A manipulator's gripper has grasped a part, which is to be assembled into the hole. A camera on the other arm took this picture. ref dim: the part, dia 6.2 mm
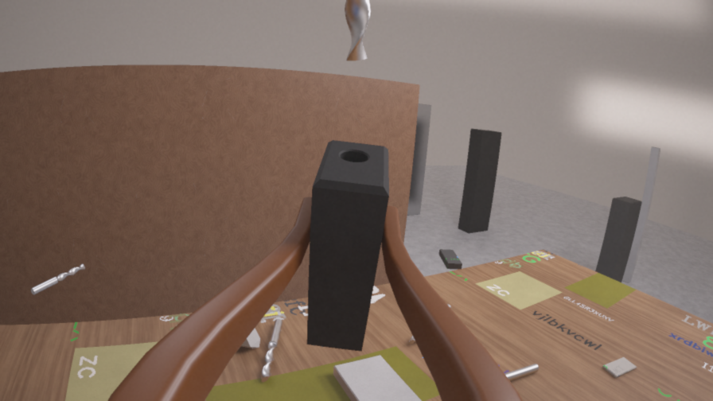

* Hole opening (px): [354, 155]
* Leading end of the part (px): [356, 59]
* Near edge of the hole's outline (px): [353, 161]
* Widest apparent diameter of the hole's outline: 28 px
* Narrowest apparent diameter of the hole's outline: 11 px
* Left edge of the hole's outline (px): [340, 154]
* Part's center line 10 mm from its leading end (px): [357, 20]
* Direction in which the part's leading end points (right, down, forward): [-0.01, 0.82, 0.57]
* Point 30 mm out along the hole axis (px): [366, 45]
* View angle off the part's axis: 76°
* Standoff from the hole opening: 26.2 mm
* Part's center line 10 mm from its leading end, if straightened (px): [360, 19]
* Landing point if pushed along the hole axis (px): [347, 154]
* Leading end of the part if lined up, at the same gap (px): [364, 60]

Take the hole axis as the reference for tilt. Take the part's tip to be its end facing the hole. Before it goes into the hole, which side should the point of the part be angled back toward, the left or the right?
It should be angled back toward the left.

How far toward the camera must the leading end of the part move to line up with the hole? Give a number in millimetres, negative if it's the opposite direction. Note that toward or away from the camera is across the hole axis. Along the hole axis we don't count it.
+0.6

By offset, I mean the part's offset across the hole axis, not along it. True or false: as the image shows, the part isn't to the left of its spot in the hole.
False

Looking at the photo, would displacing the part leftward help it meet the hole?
No
